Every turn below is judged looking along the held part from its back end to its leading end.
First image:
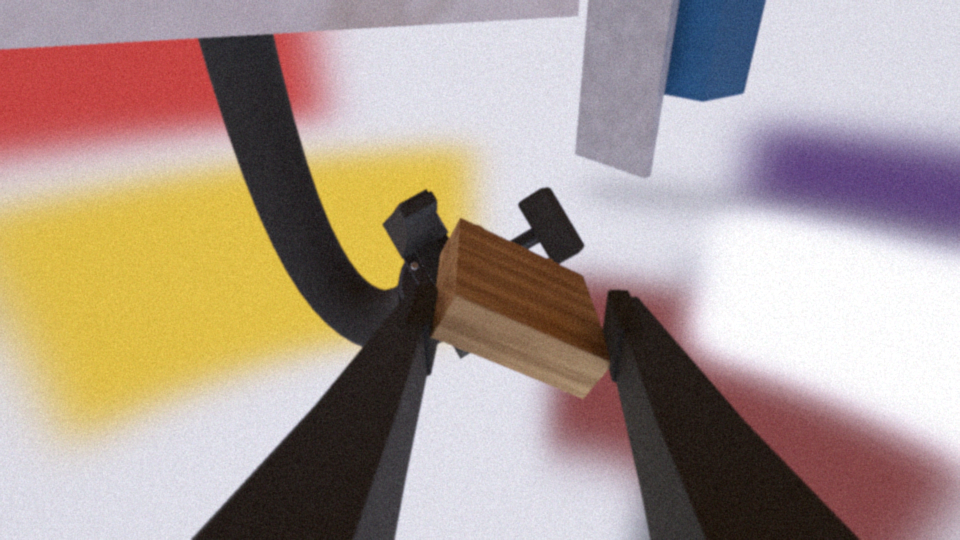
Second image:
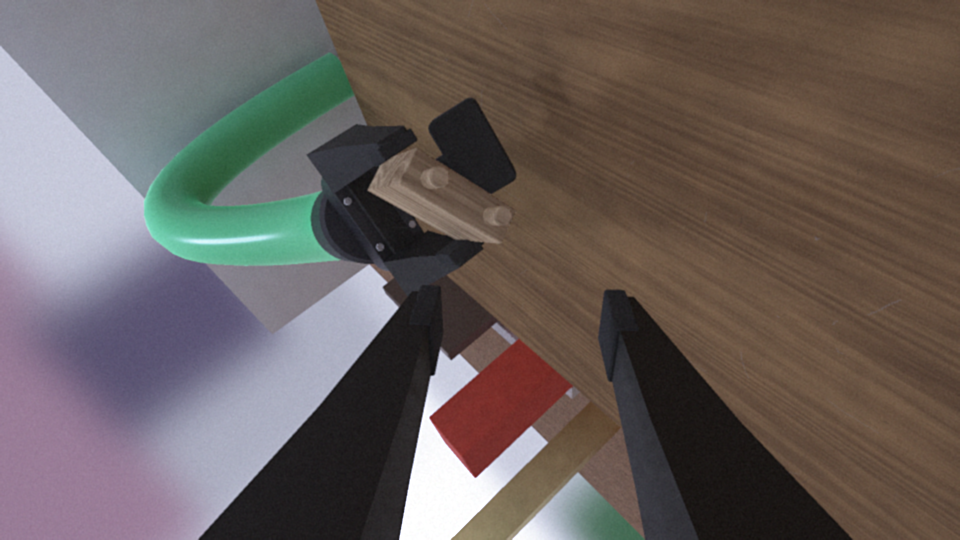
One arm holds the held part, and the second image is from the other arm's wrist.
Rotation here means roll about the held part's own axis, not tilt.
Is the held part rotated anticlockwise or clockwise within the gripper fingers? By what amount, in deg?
28° clockwise
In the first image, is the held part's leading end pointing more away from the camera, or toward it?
away
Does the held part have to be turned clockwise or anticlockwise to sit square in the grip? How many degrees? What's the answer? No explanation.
28° anticlockwise
